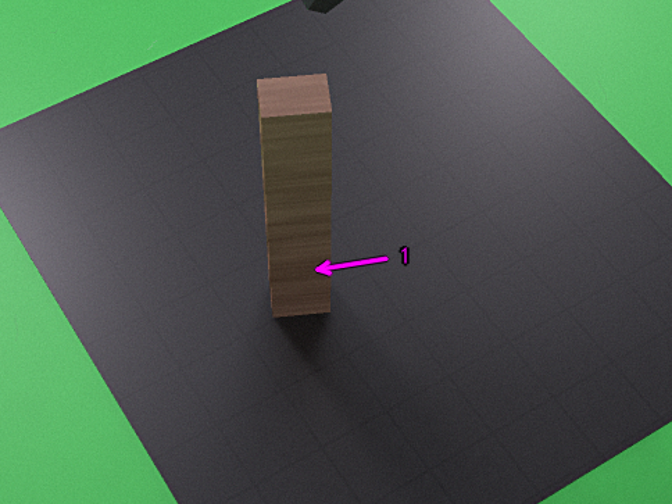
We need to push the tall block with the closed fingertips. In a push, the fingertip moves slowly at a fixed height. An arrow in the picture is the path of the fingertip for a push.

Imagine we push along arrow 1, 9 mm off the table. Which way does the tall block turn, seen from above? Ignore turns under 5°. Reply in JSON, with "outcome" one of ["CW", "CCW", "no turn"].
{"outcome": "CCW"}
